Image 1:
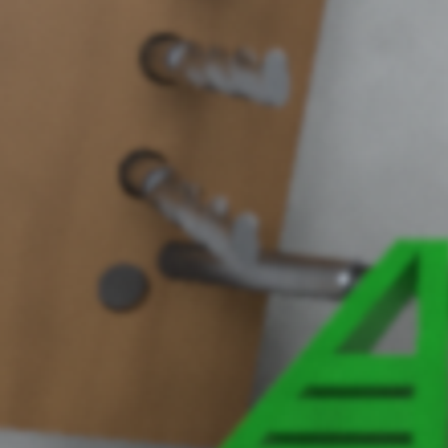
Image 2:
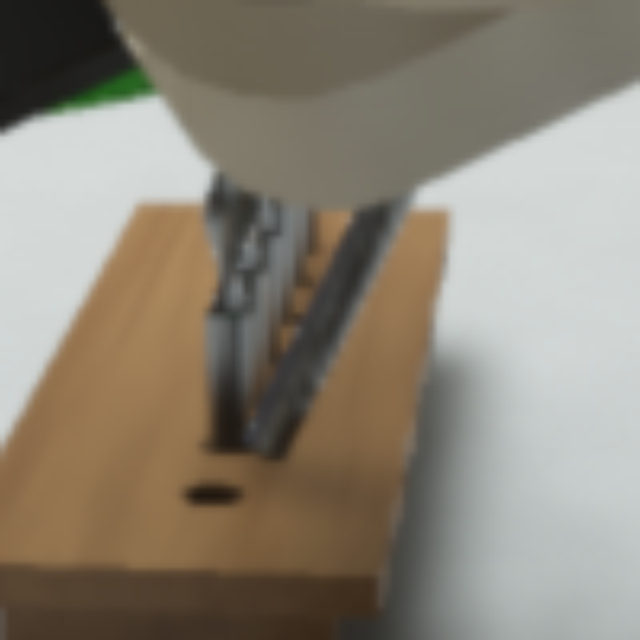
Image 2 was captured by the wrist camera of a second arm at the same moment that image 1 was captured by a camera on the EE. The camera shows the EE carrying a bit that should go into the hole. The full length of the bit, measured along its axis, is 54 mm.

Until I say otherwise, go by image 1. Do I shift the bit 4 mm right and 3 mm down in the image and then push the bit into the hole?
Not yet. That move goes the wrong way. Tilt the bit's back end 27° left and 2° down in the image, pivoting on its leading end. Move the bit 4 mm left and 3 mm down in the image. Then slide it straight in.
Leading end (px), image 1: [171, 260]
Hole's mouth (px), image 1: [123, 288]
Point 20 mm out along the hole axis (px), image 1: [160, 334]
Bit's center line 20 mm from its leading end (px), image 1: [321, 277]
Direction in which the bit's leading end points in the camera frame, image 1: [-0.77, -0.08, 0.63]
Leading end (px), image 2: [262, 452]
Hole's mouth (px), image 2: [212, 495]
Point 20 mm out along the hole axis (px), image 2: [207, 228]
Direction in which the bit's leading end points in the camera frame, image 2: [-0.43, 0.85, 0.30]
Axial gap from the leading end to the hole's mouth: 2 mm
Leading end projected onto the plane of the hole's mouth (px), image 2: [262, 479]
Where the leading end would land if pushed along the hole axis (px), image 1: [167, 256]
